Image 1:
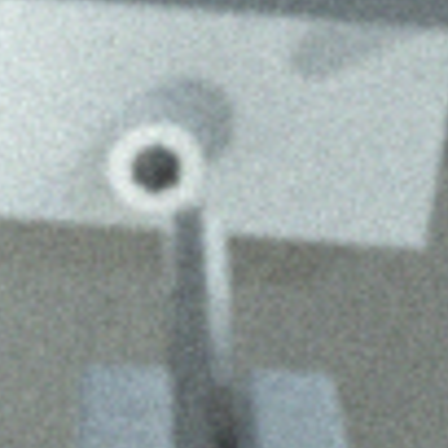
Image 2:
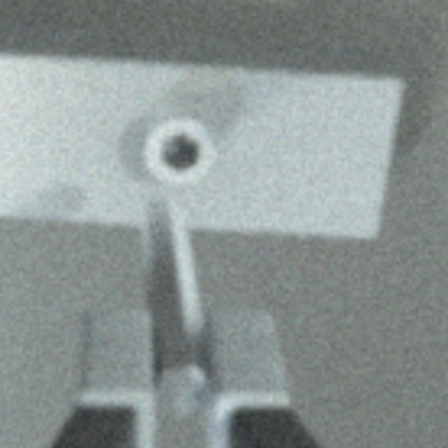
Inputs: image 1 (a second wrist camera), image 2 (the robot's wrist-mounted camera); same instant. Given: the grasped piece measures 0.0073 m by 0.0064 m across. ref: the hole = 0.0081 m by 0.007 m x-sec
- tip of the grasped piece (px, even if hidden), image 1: (193, 230)
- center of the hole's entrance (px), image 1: (156, 169)
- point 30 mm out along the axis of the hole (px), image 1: (159, 264)
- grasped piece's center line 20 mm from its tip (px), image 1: (196, 311)
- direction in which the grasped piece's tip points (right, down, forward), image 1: [0.00, -0.53, 0.85]
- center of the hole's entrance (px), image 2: (180, 152)
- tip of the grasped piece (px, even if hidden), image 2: (161, 214)
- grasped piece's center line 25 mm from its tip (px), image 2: (168, 272)
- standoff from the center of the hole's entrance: 25 mm
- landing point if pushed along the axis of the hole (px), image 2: (157, 163)
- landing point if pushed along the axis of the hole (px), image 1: (187, 154)

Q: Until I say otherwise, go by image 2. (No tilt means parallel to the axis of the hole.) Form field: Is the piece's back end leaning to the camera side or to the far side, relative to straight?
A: The back end leans 3° to the camera side.

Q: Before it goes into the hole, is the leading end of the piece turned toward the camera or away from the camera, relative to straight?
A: away

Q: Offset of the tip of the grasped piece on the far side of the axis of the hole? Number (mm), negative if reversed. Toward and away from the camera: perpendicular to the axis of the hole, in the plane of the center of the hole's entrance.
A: 2

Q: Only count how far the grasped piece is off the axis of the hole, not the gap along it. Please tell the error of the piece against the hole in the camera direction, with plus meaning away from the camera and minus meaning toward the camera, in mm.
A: +2 mm

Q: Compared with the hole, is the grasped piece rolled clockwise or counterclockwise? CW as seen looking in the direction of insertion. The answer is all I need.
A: clockwise

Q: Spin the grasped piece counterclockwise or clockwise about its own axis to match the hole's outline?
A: counterclockwise

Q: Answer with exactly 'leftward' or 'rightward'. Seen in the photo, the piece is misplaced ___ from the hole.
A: leftward
